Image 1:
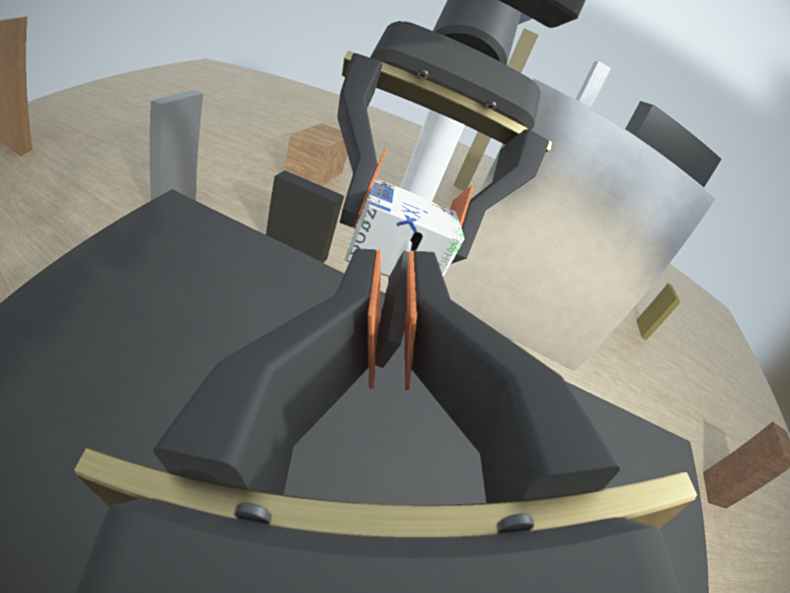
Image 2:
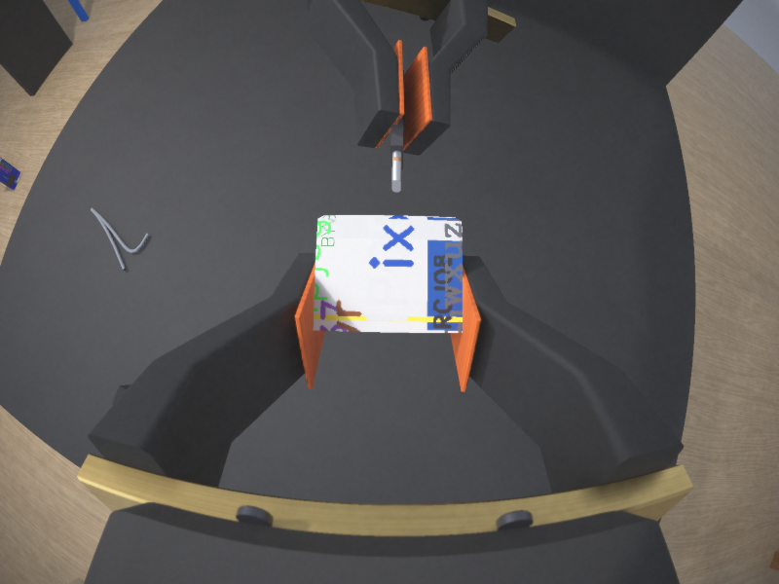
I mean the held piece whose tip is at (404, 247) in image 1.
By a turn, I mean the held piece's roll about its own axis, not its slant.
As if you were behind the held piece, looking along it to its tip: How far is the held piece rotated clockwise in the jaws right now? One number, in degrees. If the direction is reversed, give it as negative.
22

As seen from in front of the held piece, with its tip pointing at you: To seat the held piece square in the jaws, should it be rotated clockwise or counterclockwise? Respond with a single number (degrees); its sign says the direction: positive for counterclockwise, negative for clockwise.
-22

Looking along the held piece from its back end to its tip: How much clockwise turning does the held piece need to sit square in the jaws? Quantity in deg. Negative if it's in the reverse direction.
-22

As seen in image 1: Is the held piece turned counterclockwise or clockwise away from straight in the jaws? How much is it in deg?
22° clockwise
